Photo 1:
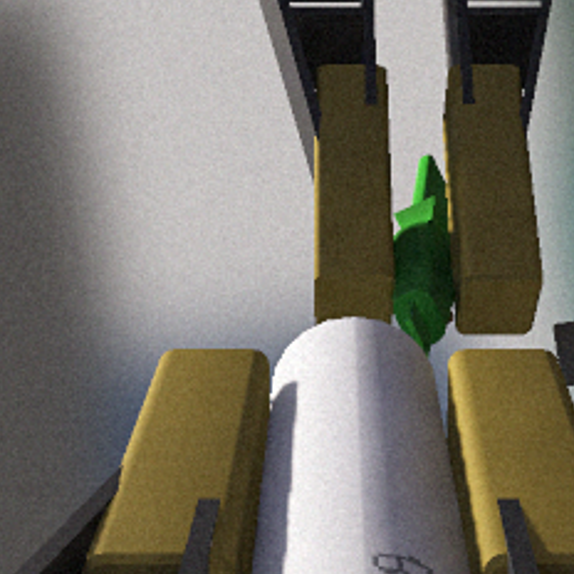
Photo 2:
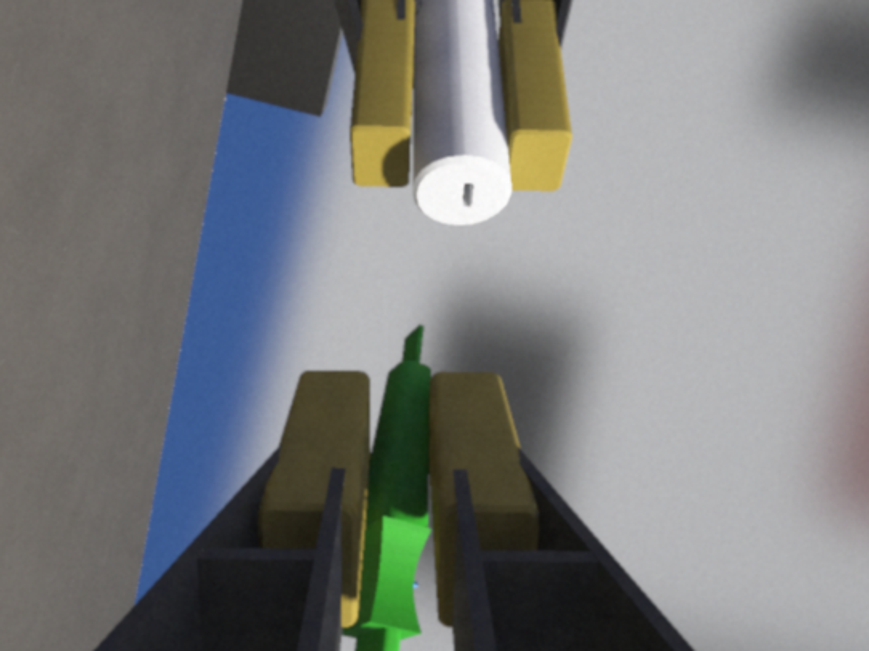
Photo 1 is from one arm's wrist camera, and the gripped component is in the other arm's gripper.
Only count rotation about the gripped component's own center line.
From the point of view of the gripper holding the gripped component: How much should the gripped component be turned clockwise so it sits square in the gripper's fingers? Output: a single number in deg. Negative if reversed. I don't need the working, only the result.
-26

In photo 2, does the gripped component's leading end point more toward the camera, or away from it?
Away

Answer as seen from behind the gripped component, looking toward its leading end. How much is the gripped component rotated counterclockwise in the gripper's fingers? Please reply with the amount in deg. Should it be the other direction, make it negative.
-26
